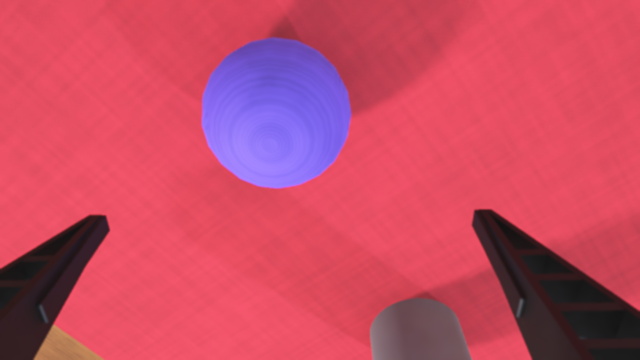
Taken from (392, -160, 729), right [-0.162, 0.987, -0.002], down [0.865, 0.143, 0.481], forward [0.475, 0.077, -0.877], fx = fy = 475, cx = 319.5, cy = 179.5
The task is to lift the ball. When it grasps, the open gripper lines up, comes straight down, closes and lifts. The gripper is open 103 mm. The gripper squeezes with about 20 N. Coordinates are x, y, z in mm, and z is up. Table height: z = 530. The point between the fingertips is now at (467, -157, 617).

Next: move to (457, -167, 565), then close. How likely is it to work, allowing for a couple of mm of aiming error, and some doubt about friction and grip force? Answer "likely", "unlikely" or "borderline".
likely
